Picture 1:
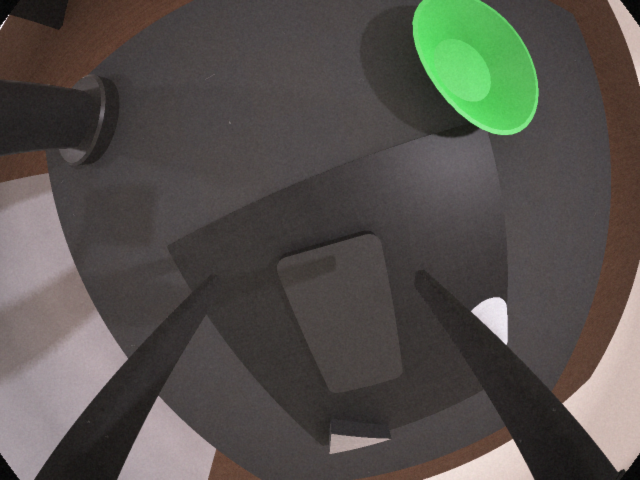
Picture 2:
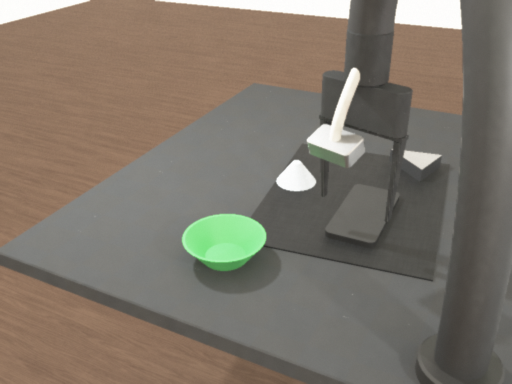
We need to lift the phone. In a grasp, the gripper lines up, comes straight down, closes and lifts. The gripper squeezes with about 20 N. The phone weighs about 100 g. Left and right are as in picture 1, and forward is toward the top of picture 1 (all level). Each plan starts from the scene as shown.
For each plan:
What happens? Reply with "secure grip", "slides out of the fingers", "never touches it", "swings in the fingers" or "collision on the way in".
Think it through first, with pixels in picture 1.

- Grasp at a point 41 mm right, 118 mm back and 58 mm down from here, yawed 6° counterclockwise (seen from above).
Open fingertips: [307, 365] and [410, 350]
Their height above the table: 6 mm
Way in: clear.
The fingers overlap it by 4 mm from their tips.
Width at the pads: 80 mm
Once gripped, the pads press on it about 10° from head-on.
Weight: about 100 g
Center of mass: [350, 329], 41 mm horizontally from the middle of where it's gripped
The pads can hold that.
Answer: secure grip

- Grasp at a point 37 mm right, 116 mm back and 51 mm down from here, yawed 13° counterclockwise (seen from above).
Open fingertips: [304, 374] and [409, 350]
Their height above the table: 13 mm
Way in: clear.
Between the pads: nothing. They close 3 mm short of it.
Answer: never touches it

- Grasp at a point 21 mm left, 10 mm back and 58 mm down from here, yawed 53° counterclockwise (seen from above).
Open fingertips: [255, 304] and [330, 201]
Their height above the table: 6 mm
Way in: clear.
The fingers overlap it by 4 mm from their tips.
They meet a corner or a slope.
That's too steep for friction to hold.
Answer: slides out of the fingers

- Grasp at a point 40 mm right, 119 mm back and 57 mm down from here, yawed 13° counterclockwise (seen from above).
Open fingertips: [308, 371] and [410, 348]
Their height above the table: 7 mm
Way in: clear.
The fingers overlap it by 3 mm from their tips.
Width at the pads: 78 mm
Once gripped, the pads press on it head-on.
Weight: about 100 g
Center of mass: [350, 329], 42 mm horizontally from the middle of where it's gripped
The pads can hold that.
Answer: secure grip

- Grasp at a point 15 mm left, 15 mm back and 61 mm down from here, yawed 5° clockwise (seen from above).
Open fingertips: [232, 258] and [363, 266]
Their height above the table: 2 mm
Way in: a finger hits the phone at [364, 273].
Answer: collision on the way in

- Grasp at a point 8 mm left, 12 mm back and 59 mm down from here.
Open fingertips: [239, 261] and [373, 258]
Their height above the table: 5 mm
Way in: a finger hits the phone at [374, 265].
Answer: collision on the way in
